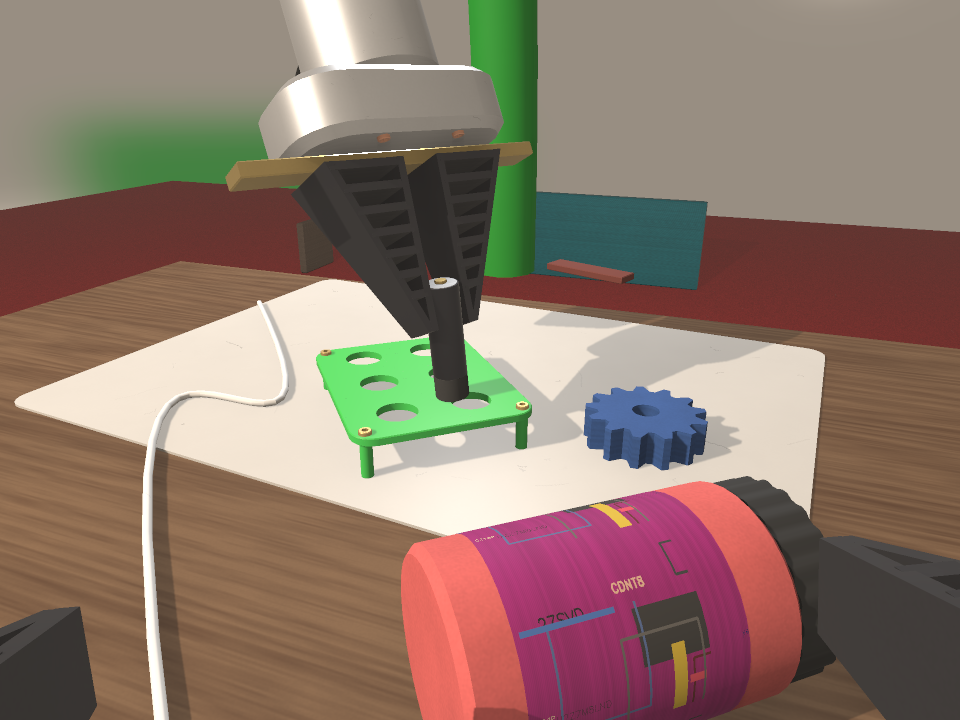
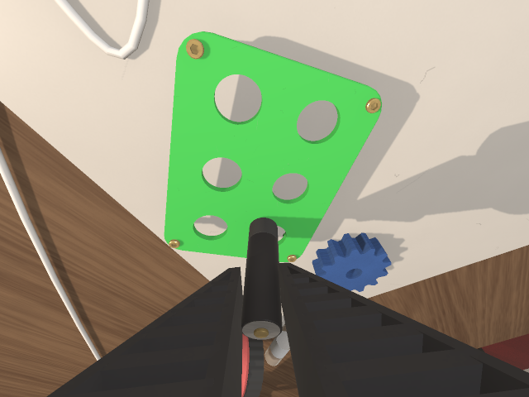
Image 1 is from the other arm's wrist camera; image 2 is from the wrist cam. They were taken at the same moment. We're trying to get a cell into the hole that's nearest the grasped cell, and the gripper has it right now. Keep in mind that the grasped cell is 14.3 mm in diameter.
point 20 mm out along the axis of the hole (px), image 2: (275, 268)
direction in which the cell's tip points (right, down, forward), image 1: [0.08, 0.90, 0.42]
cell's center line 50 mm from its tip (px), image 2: (261, 330)

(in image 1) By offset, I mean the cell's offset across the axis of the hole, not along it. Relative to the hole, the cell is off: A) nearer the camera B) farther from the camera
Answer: B
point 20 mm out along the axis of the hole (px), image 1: (470, 356)
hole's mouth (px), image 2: (270, 236)
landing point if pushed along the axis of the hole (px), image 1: (452, 396)
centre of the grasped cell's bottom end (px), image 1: (452, 394)
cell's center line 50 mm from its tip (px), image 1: (440, 282)
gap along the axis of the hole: 0.8 mm
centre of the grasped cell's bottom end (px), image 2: (263, 227)

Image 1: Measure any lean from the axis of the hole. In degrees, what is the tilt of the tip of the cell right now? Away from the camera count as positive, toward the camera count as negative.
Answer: +3°
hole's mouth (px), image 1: (470, 400)
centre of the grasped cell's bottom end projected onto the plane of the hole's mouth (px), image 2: (263, 226)

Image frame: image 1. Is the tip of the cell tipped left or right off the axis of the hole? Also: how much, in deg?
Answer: right, 5°

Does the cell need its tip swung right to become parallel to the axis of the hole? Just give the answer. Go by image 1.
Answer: no

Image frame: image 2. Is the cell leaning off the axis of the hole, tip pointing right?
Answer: yes
